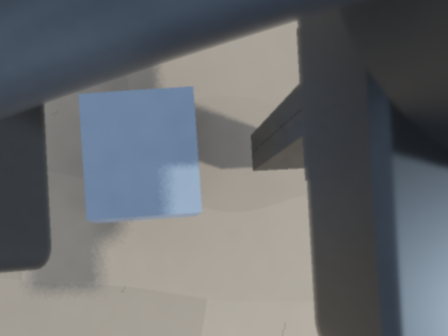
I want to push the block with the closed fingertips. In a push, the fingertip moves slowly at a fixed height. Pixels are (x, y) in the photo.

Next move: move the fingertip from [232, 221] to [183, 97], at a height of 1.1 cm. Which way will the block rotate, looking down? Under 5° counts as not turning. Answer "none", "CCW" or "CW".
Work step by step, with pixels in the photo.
In the photo, it goes mostly up.
The center of mass is at [140, 159].
The push's line passes right of the center of mass.
Pushing up, right of the center of mass, turns it counterclockwise.
Answer: CCW
